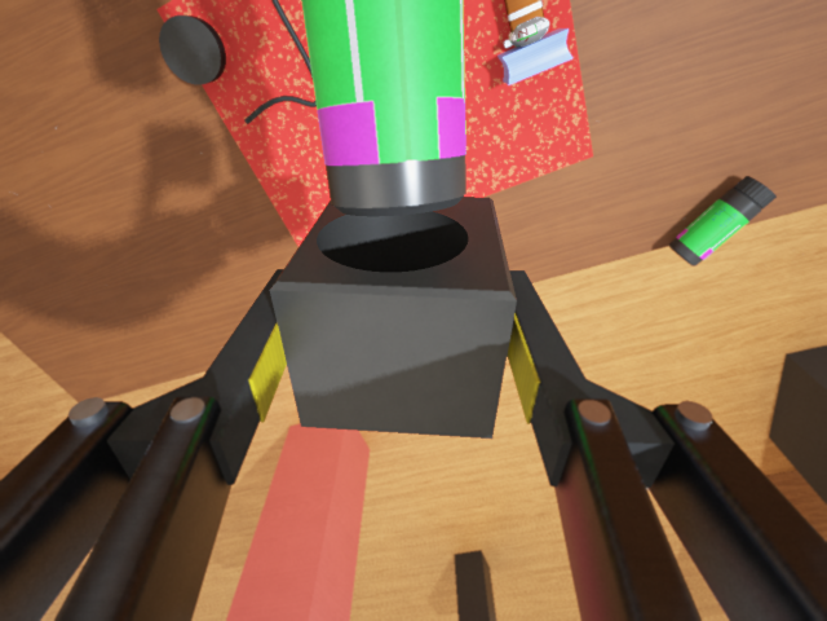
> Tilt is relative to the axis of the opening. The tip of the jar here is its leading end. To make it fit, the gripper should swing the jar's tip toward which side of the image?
Left
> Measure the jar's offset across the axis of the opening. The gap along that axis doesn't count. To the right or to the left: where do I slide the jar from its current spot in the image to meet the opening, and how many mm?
To the left, 2 mm
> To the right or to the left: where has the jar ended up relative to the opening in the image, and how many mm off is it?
To the right, 2 mm
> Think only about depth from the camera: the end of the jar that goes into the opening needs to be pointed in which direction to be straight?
Away from the camera
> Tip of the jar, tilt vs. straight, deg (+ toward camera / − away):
13°
